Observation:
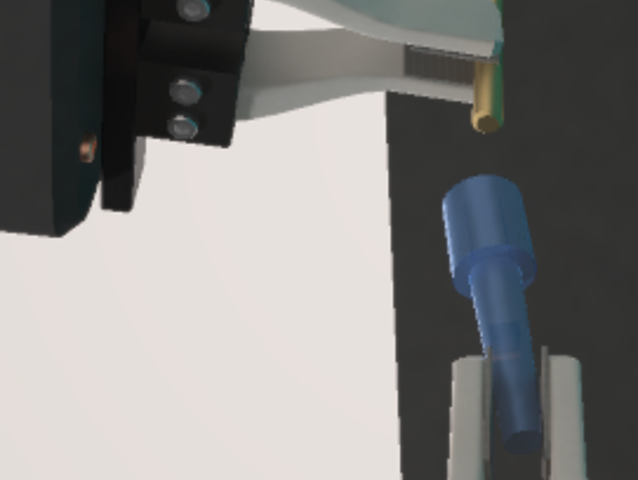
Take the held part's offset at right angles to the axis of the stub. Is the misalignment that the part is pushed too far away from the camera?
No
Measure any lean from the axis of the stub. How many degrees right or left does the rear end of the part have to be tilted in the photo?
8° left.
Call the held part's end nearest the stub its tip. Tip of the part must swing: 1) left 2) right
2
